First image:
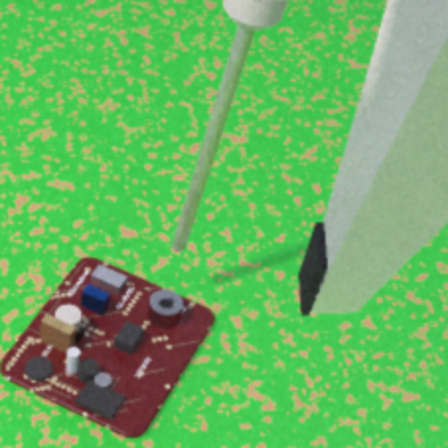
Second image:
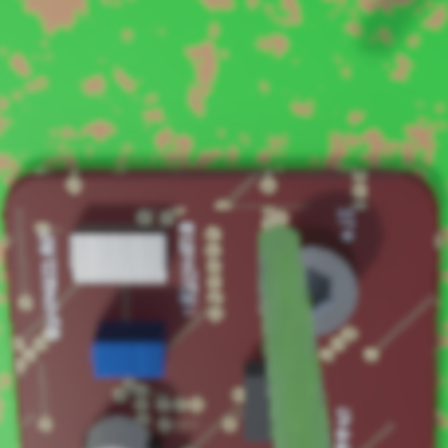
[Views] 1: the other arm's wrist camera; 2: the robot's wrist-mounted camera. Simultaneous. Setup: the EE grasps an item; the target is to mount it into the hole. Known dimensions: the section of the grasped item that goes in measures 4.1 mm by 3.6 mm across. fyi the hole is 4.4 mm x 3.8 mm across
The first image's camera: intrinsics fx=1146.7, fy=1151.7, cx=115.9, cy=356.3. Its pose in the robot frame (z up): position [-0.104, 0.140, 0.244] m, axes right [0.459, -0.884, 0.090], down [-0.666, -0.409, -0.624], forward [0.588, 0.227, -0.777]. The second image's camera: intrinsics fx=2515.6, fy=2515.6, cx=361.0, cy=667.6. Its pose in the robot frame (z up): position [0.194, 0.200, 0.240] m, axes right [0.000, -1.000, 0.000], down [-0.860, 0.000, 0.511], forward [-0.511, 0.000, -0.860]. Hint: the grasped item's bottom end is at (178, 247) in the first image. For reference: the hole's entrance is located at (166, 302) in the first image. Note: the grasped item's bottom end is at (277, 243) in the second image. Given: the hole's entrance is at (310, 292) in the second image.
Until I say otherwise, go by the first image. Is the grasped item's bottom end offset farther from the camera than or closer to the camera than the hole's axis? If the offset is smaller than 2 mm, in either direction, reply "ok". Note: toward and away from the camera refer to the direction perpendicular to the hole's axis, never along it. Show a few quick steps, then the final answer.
The first image: tip at (178, 247), hole at (166, 302)
The second image: tip at (277, 243), hole at (310, 292)
Let g be the gap along the axis, d the offset away from the first image's camera, and s the offset to the right in the first image
s ≈ 0.4 mm
In the first image it looks 15.1 mm out along the axis: 0.67 g + 0.74 d = 15.1
In the second image it looks -4.4 mm out along the axis: 0.38 g - 0.86 d - 0.33 s = -4.4
Solving: g = 11.5 mm, d = 10.0 mm
Answer: Farther
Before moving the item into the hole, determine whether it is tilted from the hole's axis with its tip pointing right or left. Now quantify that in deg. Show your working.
Tip at (178, 247)
50 mm back along its center line: (224, 98)
If it were straight, that would be at (205, 102)
The difference has a component of 18.4 px right
At about 4.14 px/mm, that's 18.4 / 4.14 = 4.4 mm
Its tail end leans asin(4.4 / 50) = 5° that way, so its tip points left
Answer: Left, 5 deg
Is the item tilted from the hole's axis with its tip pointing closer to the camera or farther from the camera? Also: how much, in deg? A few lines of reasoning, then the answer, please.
If it were straight, the item would be seen about 45° from end-on
It's seen about 49° from end-on
Its tail end leans 49 - 45 = 4° farther from the camera, so its tip points closer to the camera
Answer: Closer, 4 deg
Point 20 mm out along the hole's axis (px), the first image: (175, 251)
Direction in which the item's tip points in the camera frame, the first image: [-0.19, 0.65, 0.73]
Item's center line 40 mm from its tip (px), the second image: (295, 384)
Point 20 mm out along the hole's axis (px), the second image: (306, 375)
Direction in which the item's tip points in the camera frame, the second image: [-0.06, -0.43, 0.90]
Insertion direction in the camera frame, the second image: [0.00, -0.51, 0.86]
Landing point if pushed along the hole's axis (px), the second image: (281, 199)
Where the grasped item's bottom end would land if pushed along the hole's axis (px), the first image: (172, 276)
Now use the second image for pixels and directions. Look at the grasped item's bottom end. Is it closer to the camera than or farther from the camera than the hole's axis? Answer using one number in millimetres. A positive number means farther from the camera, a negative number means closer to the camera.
-9.4
